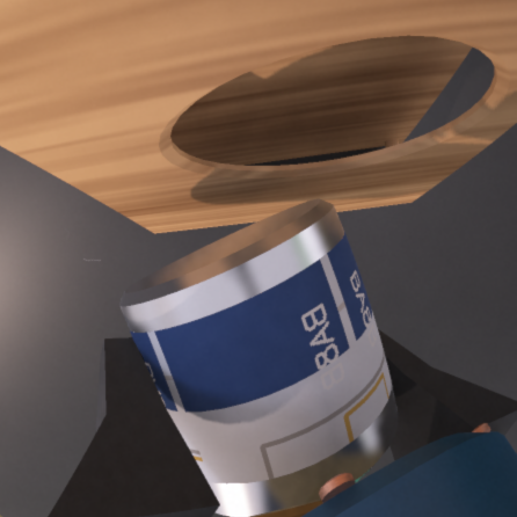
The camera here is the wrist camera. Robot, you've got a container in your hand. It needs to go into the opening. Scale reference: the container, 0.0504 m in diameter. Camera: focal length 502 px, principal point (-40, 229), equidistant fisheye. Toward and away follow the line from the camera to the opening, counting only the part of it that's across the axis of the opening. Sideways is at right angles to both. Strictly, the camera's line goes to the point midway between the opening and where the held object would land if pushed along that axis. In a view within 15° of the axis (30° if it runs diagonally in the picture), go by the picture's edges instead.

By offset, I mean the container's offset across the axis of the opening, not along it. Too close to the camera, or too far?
Too far.
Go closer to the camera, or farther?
Closer.
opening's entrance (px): (338, 129)
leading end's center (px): (222, 246)
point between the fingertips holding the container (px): (249, 337)
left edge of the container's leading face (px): (129, 286)
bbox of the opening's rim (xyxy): [171, 44, 498, 175]
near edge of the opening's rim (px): (355, 49)
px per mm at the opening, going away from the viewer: 2.0
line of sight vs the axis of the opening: 74 degrees
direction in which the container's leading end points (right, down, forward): [-0.39, -0.91, 0.16]
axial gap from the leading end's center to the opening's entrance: 13.5 mm
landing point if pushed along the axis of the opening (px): (215, 182)
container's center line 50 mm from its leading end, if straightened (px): (224, 481)
